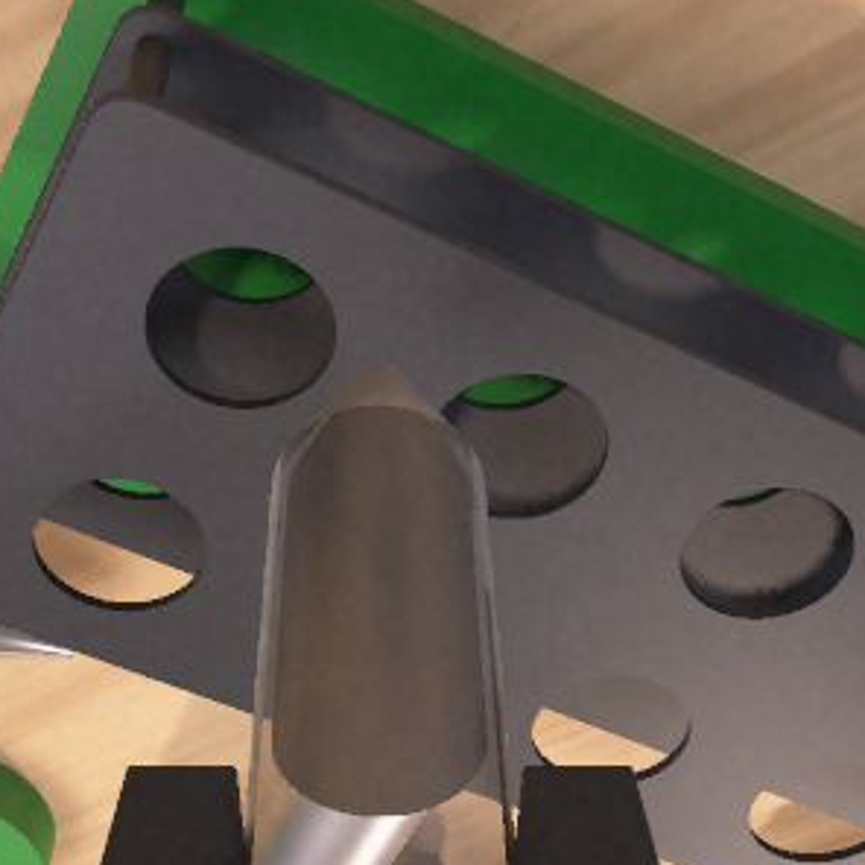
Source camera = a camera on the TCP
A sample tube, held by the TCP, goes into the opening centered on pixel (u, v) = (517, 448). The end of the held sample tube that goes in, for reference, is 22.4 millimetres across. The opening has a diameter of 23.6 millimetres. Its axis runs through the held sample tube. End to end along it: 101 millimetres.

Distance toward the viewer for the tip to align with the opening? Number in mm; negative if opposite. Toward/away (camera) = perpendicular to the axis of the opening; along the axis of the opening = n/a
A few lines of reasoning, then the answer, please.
Tip at (378, 381), opening at (517, 448)
Gap along the axis ≈ 14.9 mm
Pushed straight in, it lands at (378, 311)
Its miss has a component of 146.0 px toward the viewer
Scale that way ≈ 6.55 px/mm
Offset = 146.0 / 6.55 = 22.3 mm
So: -22.3
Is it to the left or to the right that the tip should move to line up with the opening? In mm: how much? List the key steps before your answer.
Tip at (378, 381), opening at (517, 448)
Gap along the axis ≈ 14.9 mm
Pushed straight in, it lands at (378, 311)
Its miss has a component of 130.5 px to the left
Scale that way ≈ 7.99 px/mm
Offset = 130.5 / 7.99 = 16.3 mm
So: Right, 16.3 mm
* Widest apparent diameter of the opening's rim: 183 px
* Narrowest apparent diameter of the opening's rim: 144 px
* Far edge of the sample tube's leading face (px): (380, 400)
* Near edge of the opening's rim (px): (515, 373)
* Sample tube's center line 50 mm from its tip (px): (379, 699)
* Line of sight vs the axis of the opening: 37 deg
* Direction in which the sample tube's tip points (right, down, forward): [0.00, -0.61, 0.79]
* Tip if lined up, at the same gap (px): (525, 522)
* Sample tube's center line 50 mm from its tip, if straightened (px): (378, 697)
